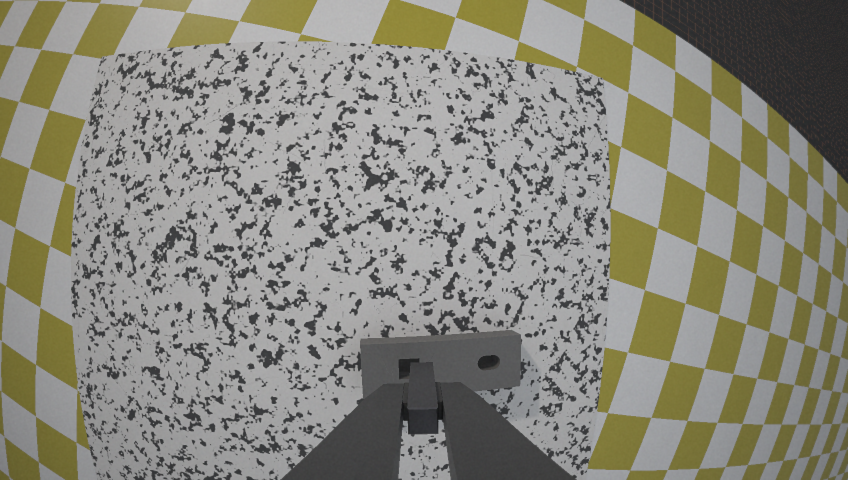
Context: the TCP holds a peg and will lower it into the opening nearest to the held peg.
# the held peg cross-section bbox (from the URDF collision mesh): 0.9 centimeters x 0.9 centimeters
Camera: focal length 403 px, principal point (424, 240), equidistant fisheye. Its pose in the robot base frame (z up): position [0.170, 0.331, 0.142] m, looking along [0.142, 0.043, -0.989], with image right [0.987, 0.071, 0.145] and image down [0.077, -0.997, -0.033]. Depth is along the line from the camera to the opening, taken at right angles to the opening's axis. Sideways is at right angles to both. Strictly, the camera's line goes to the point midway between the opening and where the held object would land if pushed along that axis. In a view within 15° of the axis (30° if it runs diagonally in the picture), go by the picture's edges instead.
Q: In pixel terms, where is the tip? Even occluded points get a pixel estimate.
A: (421, 372)
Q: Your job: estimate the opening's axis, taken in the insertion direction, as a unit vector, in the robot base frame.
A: [0.00, 0.00, -1.00]
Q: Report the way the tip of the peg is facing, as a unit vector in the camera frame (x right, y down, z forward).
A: [-0.01, 0.02, 1.00]
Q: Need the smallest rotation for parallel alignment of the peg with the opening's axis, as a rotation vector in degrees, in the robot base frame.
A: [-2, 8, 0]
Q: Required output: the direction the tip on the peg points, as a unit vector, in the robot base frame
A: [0.13, 0.03, -0.99]
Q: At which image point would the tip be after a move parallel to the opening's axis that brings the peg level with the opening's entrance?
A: (417, 364)
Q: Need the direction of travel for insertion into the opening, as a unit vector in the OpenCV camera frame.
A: [-0.14, 0.03, 0.99]
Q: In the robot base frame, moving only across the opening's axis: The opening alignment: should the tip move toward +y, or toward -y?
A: -y
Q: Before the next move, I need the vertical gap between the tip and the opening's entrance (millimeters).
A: 12.8
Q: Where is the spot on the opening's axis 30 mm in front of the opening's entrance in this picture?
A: (418, 391)
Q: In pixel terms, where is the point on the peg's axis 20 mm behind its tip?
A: (422, 389)
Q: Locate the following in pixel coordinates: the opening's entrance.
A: (409, 368)
